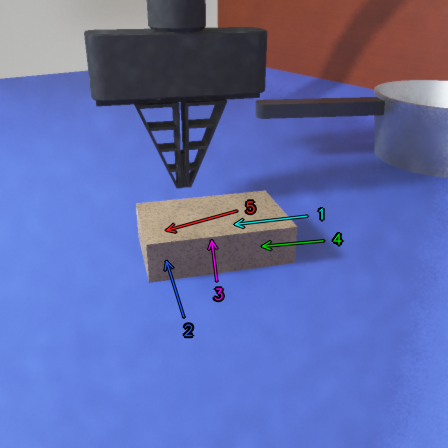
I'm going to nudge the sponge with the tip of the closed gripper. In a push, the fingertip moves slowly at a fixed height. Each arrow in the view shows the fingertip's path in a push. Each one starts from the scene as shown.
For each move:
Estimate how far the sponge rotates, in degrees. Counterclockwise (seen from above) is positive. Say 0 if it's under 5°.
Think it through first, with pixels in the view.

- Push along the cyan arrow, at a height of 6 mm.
Center of mass: (212, 232)
Path: (307, 216) to (235, 224)
Looking along the push, its line passes 24 mm right of the center of mass.
Pushing on the right turns it counterclockwise.
Answer: 15

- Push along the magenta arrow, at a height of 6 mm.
Center of mass: (212, 232)
Path: (216, 281) to (211, 241)
Looking along the push, its line passes 1 mm left of the center of mass.
That leaves almost no lever to turn it.
Answer: 0
